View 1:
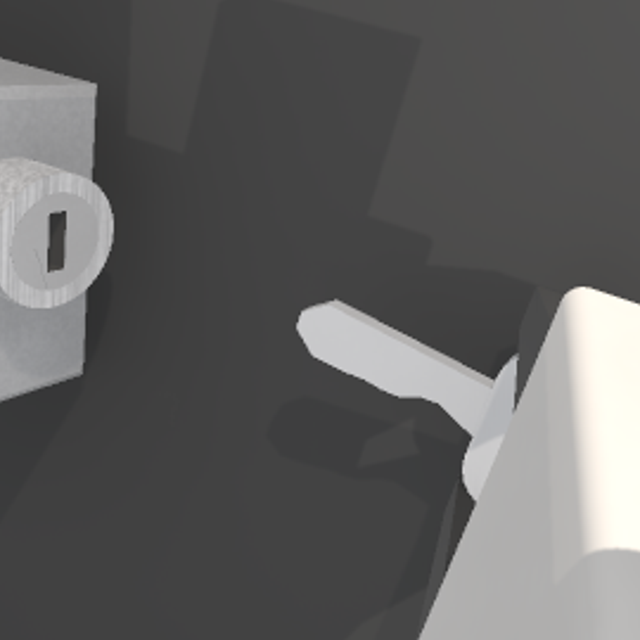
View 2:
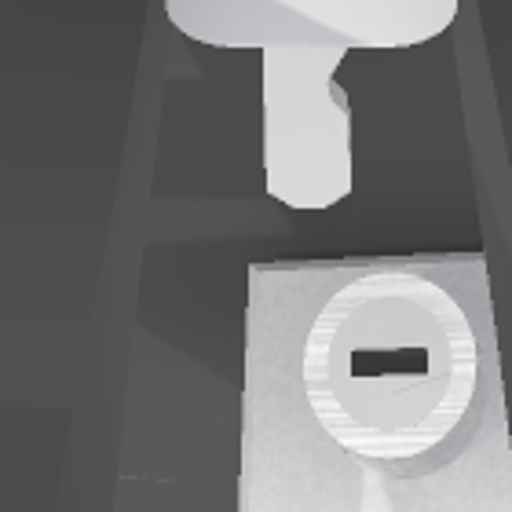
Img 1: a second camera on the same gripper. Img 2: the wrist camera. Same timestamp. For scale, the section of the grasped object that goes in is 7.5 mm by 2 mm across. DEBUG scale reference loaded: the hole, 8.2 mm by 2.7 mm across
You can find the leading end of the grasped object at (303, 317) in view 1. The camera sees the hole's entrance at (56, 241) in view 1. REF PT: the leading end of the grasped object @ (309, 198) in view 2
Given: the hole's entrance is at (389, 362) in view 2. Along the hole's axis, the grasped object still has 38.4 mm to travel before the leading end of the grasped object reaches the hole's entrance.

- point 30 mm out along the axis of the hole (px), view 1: (228, 304)
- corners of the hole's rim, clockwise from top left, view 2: (351, 350), (427, 347), (427, 374), (351, 377)
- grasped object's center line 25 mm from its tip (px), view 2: (311, 30)
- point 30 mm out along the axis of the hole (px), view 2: (329, 270)
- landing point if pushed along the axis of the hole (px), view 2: (388, 327)
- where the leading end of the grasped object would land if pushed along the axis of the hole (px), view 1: (79, 237)

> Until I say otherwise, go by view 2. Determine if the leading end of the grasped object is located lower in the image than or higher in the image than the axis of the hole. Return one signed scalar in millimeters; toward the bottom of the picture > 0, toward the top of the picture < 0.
-3.6

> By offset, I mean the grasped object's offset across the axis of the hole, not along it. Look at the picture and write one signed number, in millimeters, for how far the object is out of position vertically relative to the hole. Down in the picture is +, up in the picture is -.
-3.6 mm

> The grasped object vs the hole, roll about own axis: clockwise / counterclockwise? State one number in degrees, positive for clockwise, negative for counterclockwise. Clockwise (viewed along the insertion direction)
-2

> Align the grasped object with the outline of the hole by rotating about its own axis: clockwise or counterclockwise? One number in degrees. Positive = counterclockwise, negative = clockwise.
-2

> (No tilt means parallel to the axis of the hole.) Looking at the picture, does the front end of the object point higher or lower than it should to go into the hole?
lower

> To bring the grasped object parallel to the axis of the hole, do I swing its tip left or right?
right

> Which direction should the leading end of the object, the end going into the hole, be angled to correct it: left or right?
right

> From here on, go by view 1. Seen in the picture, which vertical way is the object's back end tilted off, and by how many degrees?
Down, 7°

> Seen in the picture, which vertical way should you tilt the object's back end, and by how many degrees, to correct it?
Up, 7°
